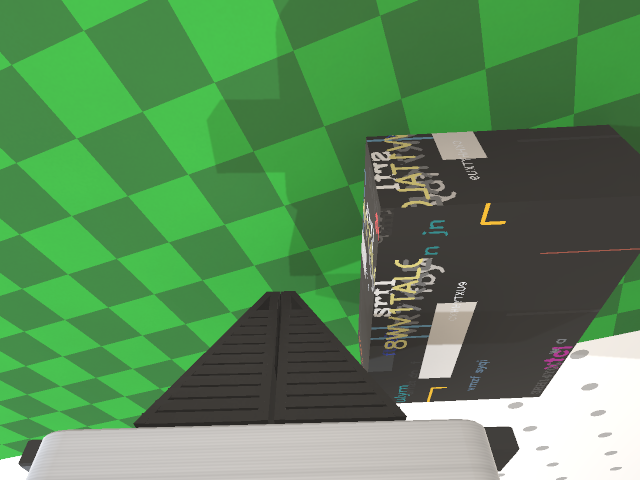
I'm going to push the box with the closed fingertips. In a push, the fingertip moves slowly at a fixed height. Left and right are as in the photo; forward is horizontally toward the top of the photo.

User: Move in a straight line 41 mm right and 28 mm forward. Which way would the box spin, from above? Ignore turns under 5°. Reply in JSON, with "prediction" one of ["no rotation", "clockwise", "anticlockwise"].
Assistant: {"prediction": "clockwise"}
